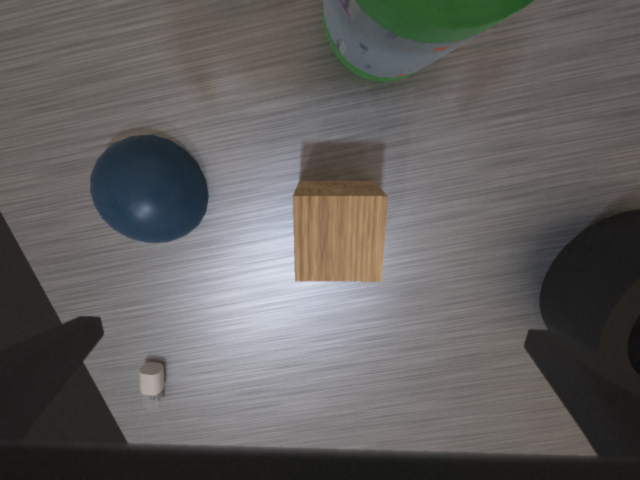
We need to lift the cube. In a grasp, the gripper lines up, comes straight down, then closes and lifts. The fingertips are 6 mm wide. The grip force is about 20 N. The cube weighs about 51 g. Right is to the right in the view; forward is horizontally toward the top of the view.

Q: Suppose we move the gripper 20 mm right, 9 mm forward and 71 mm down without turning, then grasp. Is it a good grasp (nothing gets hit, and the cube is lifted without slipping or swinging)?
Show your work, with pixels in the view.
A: Open fingertips: [241, 218] and [478, 225]
Their height above the table: 47 mm
Way in: clear.
Between the pads: nothing. They close 3 mm short of it.
Answer: No
